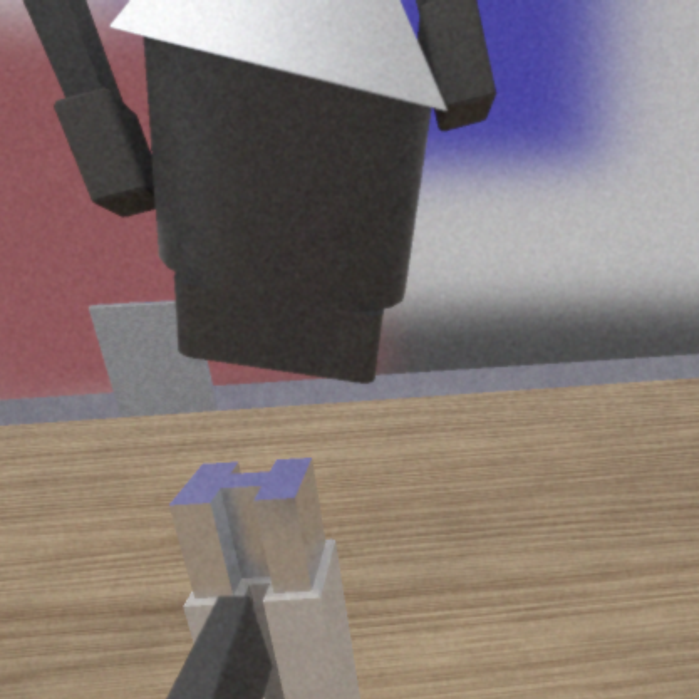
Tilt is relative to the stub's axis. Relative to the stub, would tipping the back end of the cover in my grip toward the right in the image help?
No
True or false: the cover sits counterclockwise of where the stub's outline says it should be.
True.
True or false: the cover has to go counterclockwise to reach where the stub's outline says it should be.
False.
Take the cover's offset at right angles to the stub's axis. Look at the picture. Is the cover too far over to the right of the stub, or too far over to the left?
right
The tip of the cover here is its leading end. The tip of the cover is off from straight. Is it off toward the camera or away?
away
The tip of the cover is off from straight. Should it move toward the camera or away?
toward
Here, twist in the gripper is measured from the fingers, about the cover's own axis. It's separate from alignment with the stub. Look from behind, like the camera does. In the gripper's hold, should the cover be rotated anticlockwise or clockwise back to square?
It should be rotated anticlockwise by 5.2 degrees.
